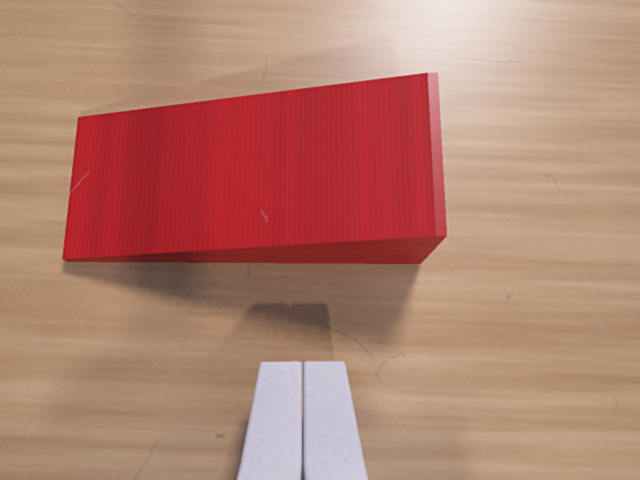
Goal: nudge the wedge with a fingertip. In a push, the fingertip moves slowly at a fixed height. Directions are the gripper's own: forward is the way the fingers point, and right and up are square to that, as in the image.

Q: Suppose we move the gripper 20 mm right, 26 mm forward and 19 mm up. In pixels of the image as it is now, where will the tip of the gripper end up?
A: [401, 214]

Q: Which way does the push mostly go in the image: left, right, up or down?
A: up

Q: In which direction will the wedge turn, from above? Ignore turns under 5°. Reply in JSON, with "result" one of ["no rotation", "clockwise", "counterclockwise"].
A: {"result": "counterclockwise"}

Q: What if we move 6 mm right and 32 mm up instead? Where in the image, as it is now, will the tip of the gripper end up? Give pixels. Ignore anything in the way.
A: [342, 248]
